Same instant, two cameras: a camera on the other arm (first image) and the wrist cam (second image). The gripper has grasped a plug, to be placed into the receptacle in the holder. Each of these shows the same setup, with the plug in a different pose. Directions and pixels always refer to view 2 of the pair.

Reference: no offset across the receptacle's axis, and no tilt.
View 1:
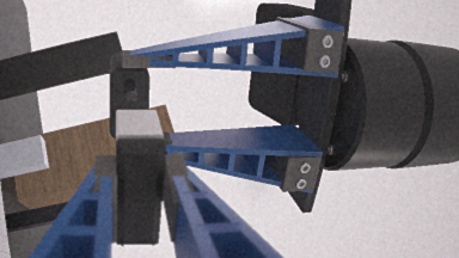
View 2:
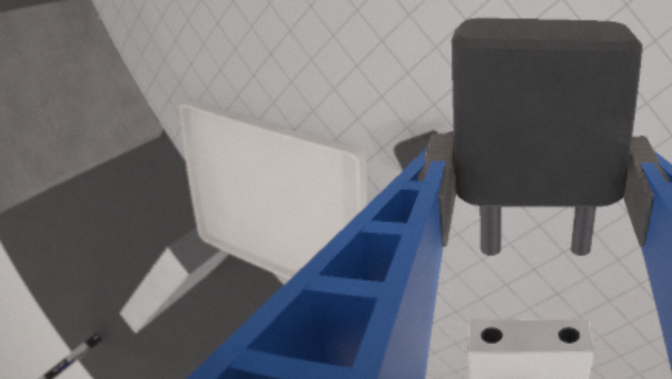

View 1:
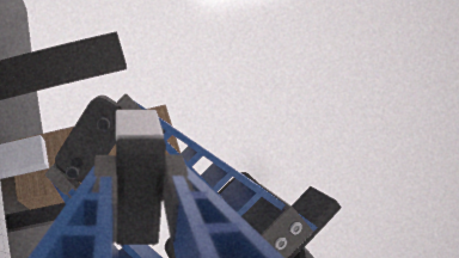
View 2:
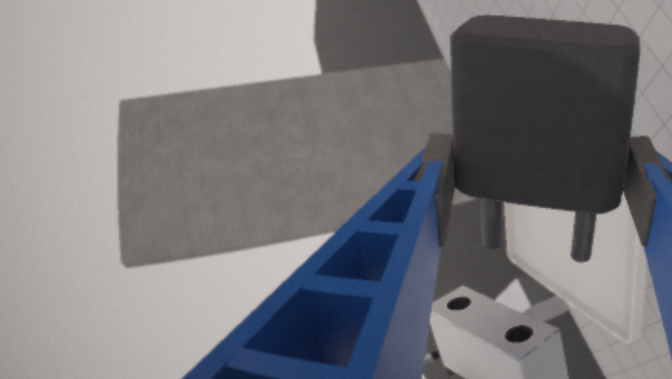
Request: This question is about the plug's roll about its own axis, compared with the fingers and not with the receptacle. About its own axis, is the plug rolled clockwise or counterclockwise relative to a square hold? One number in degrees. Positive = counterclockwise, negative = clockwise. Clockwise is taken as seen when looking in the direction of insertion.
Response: -13

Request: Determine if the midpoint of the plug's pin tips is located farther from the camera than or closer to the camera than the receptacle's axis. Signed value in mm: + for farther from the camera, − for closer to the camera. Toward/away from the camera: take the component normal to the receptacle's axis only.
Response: 7.3

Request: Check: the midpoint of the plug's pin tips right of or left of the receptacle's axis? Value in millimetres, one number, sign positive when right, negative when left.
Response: 13.0
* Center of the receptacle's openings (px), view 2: x=486, y=318
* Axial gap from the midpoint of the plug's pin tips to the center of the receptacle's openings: 9.4 mm

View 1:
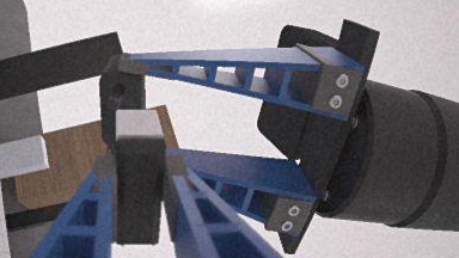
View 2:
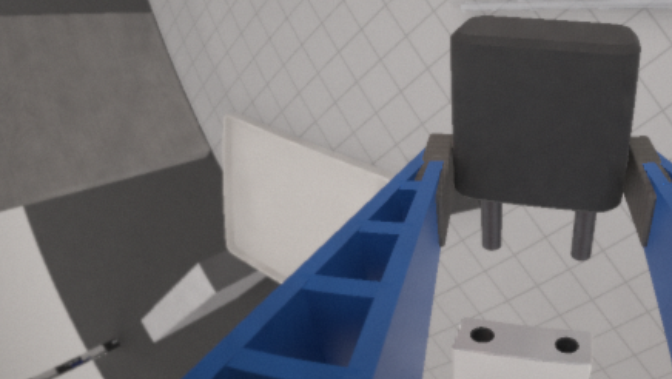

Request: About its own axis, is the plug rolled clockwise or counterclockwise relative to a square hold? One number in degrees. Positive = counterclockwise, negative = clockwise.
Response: -10

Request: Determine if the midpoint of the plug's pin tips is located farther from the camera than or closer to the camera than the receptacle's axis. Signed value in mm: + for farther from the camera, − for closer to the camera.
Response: 5.8

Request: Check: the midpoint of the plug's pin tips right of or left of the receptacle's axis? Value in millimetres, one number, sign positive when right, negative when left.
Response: 0.5
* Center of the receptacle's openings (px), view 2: x=524, y=340
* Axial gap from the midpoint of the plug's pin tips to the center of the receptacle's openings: 21.1 mm

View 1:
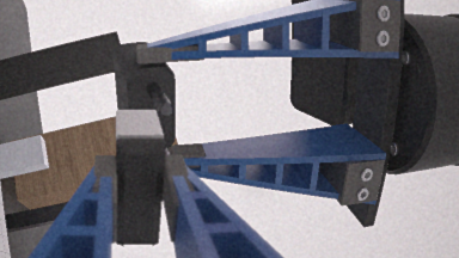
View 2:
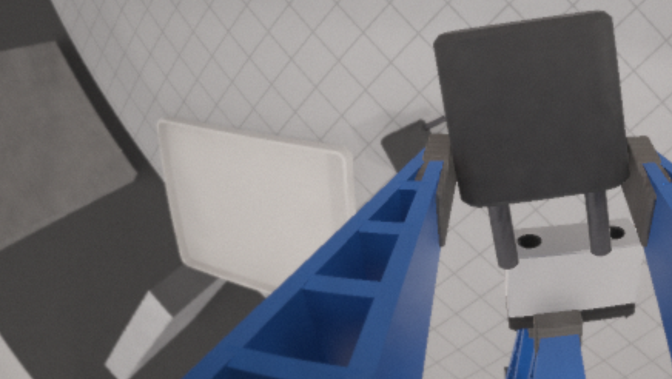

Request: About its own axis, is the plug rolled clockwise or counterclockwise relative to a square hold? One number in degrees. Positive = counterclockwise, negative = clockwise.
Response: -1

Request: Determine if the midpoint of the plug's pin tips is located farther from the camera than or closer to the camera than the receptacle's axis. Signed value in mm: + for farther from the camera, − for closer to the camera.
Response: -10.3

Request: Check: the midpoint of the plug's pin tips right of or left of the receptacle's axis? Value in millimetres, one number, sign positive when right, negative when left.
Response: -3.4
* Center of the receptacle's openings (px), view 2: x=571, y=237
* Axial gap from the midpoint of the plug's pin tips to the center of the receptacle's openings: 1.6 mm

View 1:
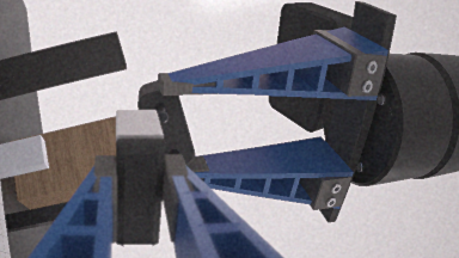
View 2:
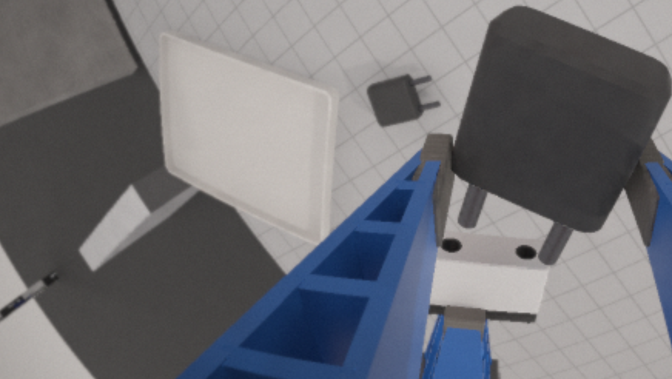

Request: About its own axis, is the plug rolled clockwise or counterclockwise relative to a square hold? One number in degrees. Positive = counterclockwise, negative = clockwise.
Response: -18

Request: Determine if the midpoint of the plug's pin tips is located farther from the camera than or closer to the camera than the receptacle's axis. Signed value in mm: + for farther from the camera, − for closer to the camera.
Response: -12.3

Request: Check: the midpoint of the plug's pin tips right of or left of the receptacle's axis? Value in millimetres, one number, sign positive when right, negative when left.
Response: 3.8
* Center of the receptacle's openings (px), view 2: x=488, y=249
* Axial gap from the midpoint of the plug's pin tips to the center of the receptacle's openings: 14.7 mm

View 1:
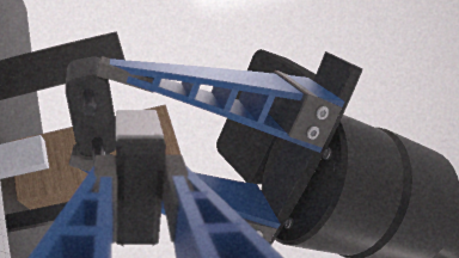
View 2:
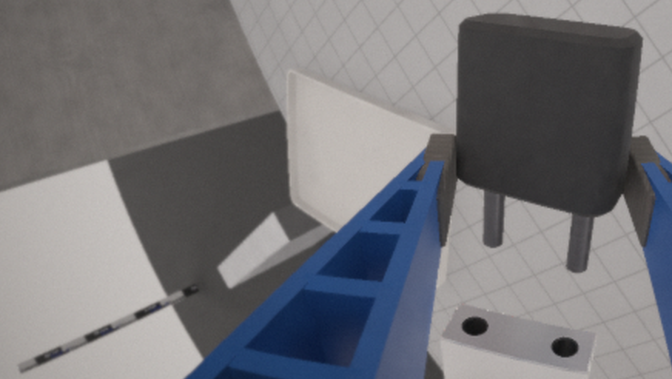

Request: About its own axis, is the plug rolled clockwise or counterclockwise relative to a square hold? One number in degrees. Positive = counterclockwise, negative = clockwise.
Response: -26

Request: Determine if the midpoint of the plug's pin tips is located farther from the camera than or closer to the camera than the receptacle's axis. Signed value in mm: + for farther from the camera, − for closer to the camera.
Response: 12.3

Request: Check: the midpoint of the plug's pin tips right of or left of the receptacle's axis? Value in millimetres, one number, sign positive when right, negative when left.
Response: 2.0
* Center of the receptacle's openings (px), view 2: x=519, y=337
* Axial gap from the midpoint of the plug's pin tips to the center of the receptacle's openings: 12.1 mm
